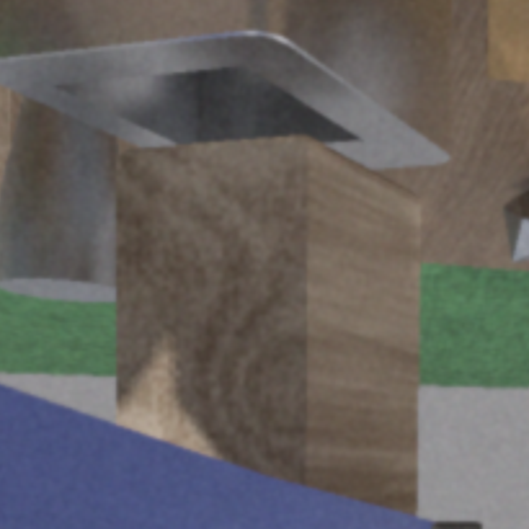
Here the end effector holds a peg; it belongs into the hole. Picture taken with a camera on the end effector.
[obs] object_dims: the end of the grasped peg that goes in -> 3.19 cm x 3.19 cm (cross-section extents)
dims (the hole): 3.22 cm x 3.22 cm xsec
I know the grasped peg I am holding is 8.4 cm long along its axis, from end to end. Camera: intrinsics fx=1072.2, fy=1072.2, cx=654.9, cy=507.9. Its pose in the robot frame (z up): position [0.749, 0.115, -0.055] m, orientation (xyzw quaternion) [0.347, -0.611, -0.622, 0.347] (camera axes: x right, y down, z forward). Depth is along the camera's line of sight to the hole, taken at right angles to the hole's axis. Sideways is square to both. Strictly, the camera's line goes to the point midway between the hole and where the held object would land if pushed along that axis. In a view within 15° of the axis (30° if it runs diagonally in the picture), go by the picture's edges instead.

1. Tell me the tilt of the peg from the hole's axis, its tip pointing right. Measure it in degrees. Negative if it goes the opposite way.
0

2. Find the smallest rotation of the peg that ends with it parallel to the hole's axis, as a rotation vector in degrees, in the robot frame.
[1, 1, 0]

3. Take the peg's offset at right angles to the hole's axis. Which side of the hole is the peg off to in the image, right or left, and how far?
Right, 8.8 mm

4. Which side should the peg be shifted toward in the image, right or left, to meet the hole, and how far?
Left, 8.8 mm

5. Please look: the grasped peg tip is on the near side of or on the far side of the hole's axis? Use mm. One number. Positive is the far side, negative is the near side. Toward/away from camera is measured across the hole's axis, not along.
-5.0

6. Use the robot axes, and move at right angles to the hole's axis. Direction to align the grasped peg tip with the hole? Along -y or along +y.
+y

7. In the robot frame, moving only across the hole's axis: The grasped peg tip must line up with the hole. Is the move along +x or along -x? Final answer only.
+x

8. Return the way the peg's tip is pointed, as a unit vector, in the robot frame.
[0.01, -0.02, -1.00]

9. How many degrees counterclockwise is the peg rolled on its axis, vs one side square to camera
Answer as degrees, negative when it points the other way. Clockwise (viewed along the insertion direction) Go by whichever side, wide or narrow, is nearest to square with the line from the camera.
35

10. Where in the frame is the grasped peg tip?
(278, 170)

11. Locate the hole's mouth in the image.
(218, 114)

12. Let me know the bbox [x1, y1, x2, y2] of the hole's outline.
[52, 65, 363, 153]

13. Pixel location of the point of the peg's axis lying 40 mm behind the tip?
(276, 428)

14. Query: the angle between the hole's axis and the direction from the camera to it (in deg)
72°

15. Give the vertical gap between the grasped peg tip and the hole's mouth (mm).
9.2 mm

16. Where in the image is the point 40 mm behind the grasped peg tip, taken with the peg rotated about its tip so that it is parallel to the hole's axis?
(277, 428)

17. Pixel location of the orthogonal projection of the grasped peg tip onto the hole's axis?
(218, 173)

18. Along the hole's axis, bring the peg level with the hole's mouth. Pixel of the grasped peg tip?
(278, 111)
